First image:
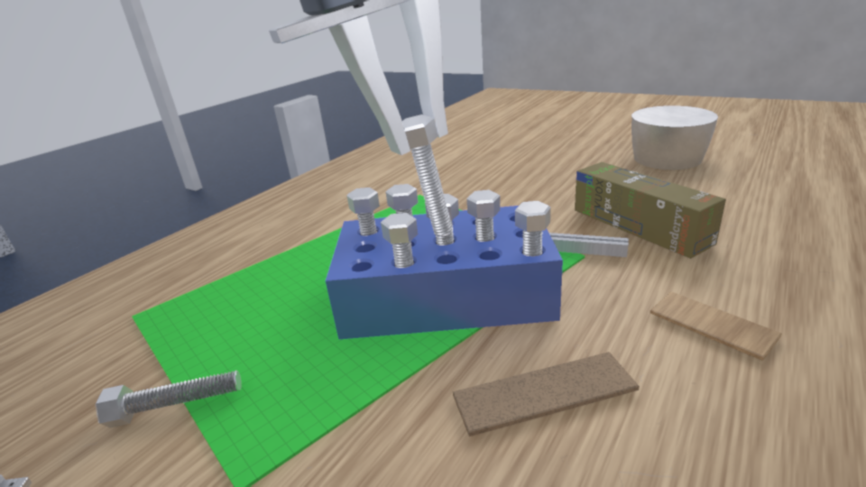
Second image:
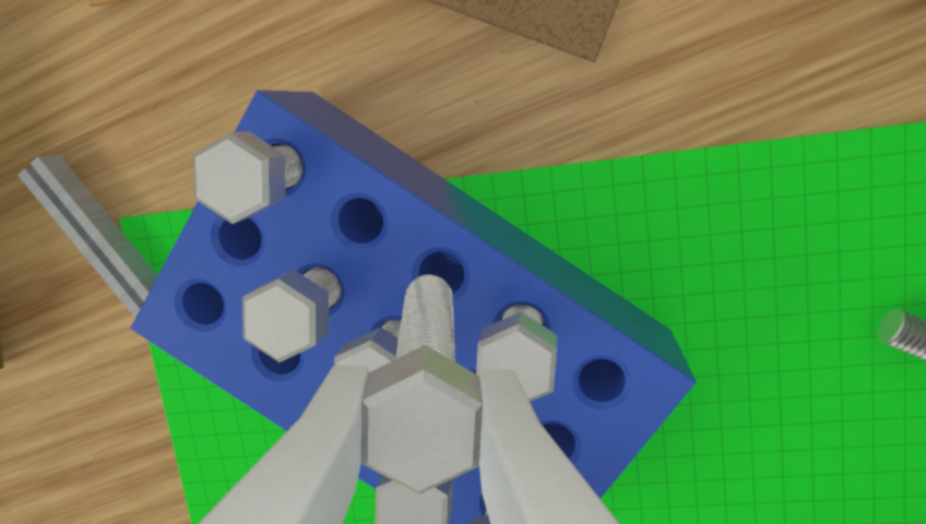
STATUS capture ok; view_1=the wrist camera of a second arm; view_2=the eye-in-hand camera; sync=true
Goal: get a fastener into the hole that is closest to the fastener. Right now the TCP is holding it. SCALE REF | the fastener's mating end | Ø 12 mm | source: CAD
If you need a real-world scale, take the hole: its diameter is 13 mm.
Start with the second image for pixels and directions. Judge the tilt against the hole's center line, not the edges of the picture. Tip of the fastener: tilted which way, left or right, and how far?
9° to the left
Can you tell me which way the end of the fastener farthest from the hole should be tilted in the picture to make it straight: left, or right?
Left
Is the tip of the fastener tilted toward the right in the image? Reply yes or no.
no
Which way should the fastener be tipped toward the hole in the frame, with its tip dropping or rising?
dropping
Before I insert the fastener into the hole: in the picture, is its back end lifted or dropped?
Dropped
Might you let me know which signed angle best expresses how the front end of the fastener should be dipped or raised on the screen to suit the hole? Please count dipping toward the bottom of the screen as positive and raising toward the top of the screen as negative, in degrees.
+2°
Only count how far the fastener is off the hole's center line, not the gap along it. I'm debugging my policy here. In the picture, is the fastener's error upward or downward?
Downward
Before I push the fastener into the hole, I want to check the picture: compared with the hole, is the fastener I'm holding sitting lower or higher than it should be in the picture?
lower
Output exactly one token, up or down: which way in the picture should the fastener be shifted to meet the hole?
up
